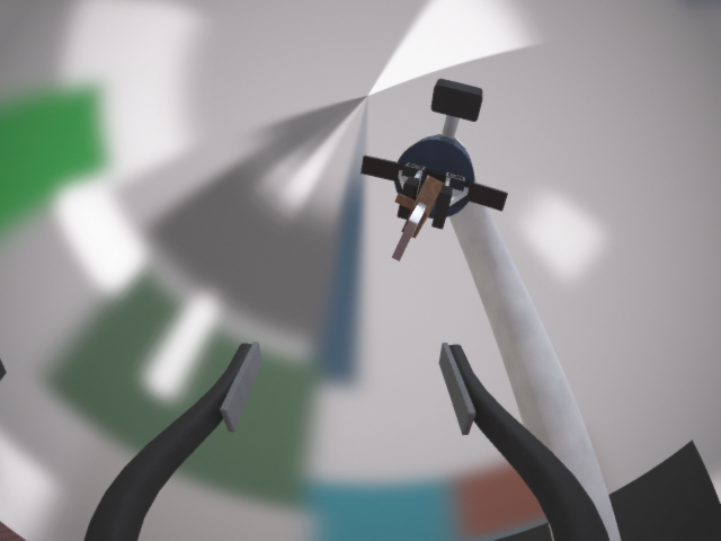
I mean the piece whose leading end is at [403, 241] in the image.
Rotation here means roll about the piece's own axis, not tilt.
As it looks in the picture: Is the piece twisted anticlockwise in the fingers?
No
